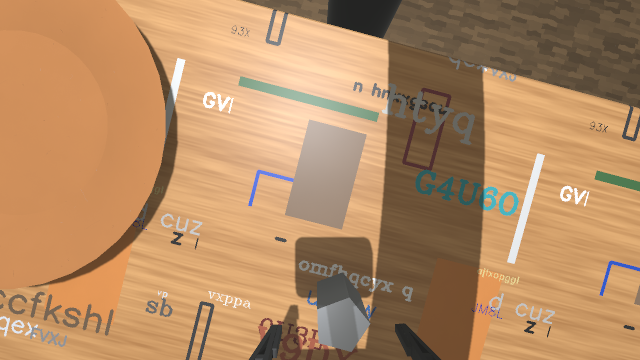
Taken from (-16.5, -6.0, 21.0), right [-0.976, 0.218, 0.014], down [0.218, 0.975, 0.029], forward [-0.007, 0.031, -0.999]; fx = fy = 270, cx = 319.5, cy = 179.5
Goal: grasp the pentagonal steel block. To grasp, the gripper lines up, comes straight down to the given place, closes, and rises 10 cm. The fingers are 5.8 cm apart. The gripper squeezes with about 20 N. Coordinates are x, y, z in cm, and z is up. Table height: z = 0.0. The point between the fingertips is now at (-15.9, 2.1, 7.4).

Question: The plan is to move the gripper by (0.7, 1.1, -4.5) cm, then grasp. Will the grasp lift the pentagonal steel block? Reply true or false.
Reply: true

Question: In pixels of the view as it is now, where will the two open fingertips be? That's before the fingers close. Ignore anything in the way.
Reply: (283, 307) and (368, 306)

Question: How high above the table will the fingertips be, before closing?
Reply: 2.8 cm

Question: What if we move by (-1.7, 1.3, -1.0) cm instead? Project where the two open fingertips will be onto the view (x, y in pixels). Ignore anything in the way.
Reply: (319, 332) and (423, 331)

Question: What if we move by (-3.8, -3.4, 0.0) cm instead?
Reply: (339, 247) and (452, 246)

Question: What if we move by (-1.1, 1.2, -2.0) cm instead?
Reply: (308, 323) and (406, 322)

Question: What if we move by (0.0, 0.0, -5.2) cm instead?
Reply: (291, 285) and (373, 285)

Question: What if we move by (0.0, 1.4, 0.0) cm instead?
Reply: (288, 354) and (400, 352)
